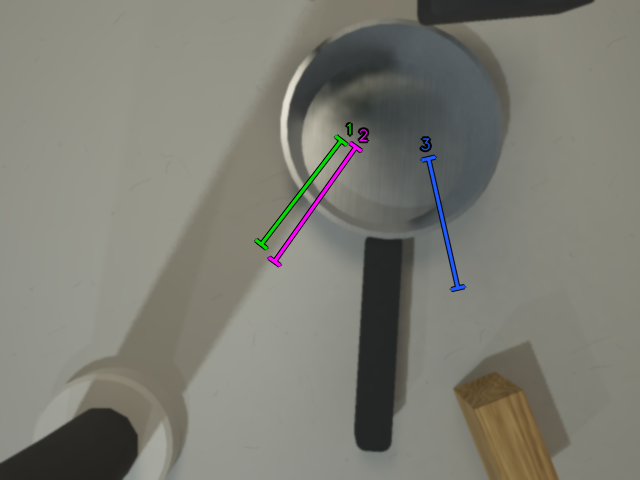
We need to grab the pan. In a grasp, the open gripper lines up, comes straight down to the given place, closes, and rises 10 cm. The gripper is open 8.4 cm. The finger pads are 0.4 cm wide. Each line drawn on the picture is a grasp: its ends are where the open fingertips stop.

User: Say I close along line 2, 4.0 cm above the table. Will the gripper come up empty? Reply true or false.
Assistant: true

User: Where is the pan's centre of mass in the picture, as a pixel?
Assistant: [385, 154]
